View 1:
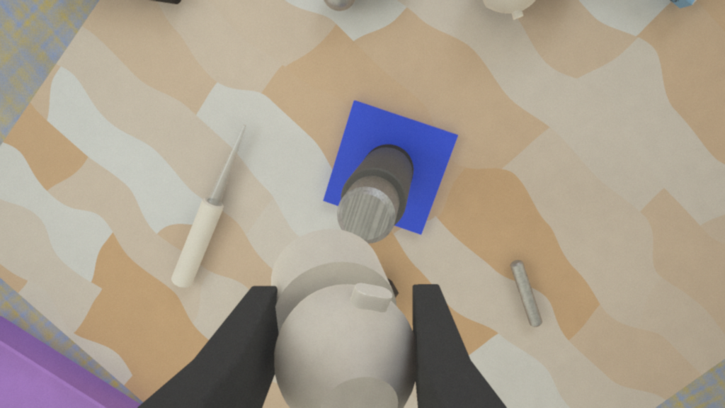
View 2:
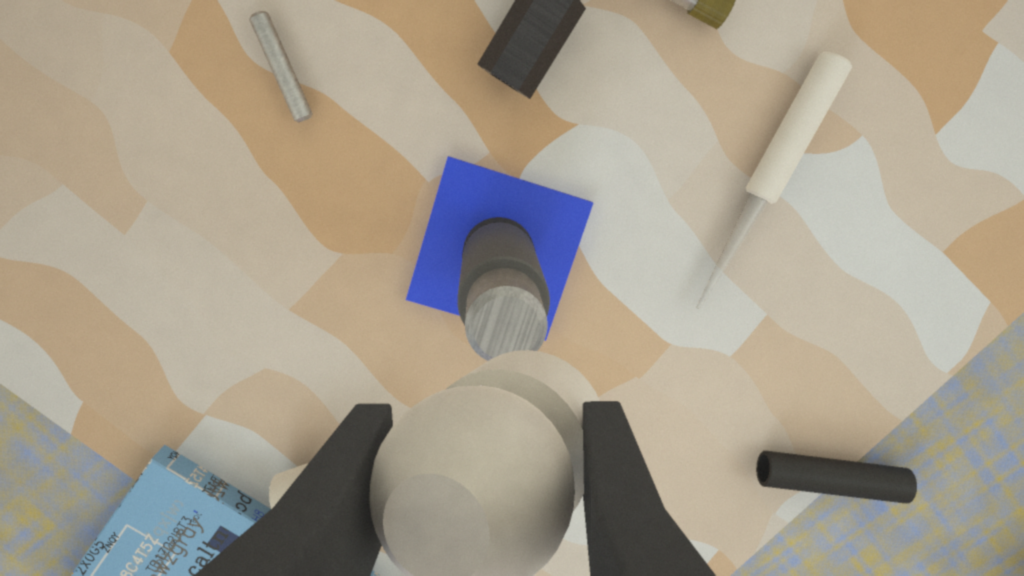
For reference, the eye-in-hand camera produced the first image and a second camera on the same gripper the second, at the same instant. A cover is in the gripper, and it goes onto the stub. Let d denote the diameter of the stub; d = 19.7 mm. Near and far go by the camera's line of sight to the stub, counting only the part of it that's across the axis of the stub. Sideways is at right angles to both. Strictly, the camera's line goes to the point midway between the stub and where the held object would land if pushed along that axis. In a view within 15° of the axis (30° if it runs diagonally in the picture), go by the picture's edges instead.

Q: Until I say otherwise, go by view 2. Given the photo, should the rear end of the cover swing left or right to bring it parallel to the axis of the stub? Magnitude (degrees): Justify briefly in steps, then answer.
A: Leading end at (530, 425)
30 mm back along its center line: (468, 492)
If it were straight, that would be at (545, 529)
The difference has a component of 71.5 px left
At about 7.98 px/mm, that's 71.5 / 7.98 = 9.0 mm
Its rear end leans asin(9.0 / 30) = 17° that way, so its leading end points right
Answer: Right, 17°
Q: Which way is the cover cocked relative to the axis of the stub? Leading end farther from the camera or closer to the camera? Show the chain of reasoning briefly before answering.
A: Leading end at (530, 425)
30 mm back along its center line: (468, 492)
If it were straight, that would be at (545, 529)
The difference has a component of 38.4 px closer to the camera
At about 7.11 px/mm, that's 38.4 / 7.11 = 5.4 mm
Its rear end leans asin(5.4 / 30) = 10° that way, so its leading end points farther from the camera
Answer: Farther
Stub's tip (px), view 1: (365, 217)
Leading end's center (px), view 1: (326, 278)
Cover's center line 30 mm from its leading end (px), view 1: (347, 363)
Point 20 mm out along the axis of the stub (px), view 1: (356, 235)
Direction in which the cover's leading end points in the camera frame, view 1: [-0.19, -0.38, 0.91]
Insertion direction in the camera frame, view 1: [0.13, -0.24, 0.96]
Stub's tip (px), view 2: (506, 328)
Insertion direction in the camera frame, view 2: [-0.04, -0.25, 0.97]
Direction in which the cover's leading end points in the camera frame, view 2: [0.28, -0.10, 0.95]
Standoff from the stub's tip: 53.0 mm
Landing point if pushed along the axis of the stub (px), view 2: (515, 328)
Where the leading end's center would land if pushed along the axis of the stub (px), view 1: (358, 217)
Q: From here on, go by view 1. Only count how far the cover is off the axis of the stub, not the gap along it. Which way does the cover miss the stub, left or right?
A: left
